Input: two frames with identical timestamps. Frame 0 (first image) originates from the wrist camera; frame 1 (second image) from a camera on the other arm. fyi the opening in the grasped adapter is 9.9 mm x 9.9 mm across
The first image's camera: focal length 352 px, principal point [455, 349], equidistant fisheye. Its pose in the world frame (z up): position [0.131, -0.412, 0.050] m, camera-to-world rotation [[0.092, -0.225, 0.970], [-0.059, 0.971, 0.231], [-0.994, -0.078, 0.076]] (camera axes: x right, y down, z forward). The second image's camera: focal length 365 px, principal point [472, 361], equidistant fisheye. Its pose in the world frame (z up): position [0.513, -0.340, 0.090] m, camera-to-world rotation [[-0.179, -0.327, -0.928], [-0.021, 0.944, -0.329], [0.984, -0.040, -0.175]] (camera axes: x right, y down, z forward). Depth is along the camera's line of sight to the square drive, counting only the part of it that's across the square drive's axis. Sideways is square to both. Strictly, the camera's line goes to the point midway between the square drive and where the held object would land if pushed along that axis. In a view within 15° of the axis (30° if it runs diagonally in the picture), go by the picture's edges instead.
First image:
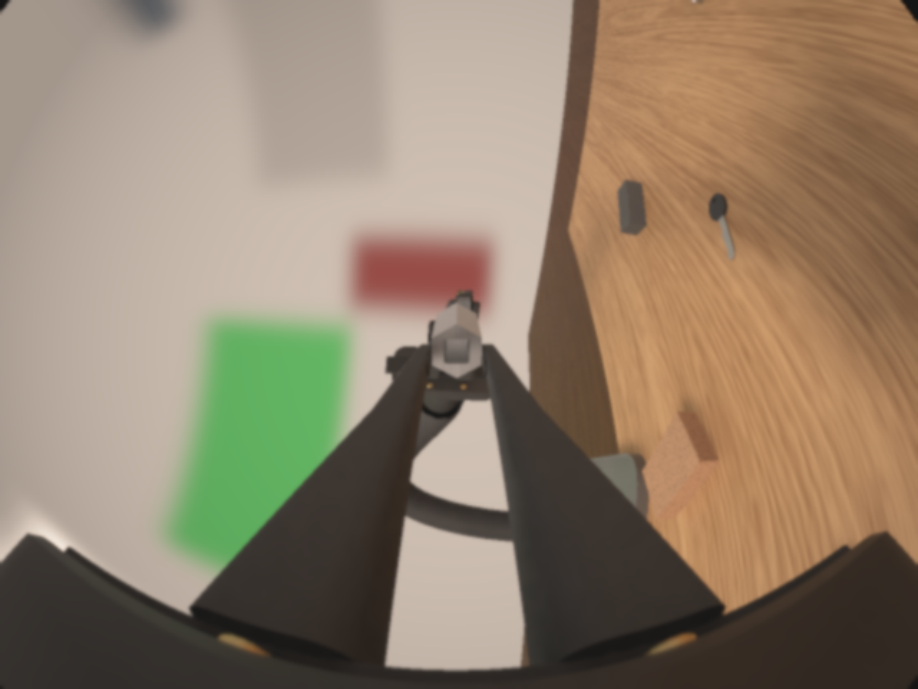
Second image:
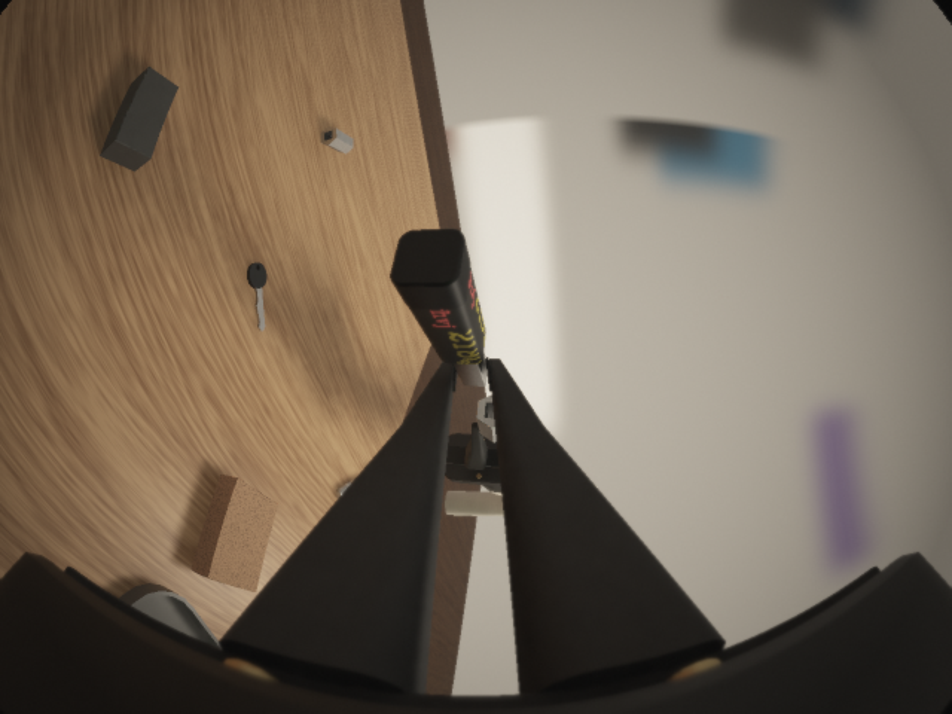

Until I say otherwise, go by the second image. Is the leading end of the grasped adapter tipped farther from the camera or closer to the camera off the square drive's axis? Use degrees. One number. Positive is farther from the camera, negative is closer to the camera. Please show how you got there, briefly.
Leading end at [493, 410]
30 mm back along its center line: [494, 423]
If it were straight, that would be at [496, 419]
The difference has a component of 3.4 px closer to the camera
At about 1.45 px/mm, that's 3.4 / 1.45 = 2.3 mm
Its back end leans asin(2.3 / 30) = 4° that way, so its leading end points farther from the camera
=> 4
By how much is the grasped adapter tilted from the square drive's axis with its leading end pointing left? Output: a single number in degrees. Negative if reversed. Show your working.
Leading end at [493, 410]
30 mm back along its center line: [494, 423]
If it were straight, that would be at [496, 419]
The difference has a component of 3.6 px left
At about 1.49 px/mm, that's 3.6 / 1.49 = 2.4 mm
Its back end leans asin(2.4 / 30) = 5° that way, so its leading end points right
=> -5
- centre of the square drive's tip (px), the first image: [463, 307]
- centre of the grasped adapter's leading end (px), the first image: [456, 324]
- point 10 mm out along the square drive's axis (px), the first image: [463, 309]
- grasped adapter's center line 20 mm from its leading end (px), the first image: [456, 336]
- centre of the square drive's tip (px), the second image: [475, 375]
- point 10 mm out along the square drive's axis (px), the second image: [478, 381]
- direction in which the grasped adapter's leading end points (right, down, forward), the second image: [-0.08, -0.42, -0.90]
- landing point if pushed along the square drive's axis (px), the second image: [480, 376]
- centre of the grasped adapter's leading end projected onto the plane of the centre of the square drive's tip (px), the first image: [460, 308]
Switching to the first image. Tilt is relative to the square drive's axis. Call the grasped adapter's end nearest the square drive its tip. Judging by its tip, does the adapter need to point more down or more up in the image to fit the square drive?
down
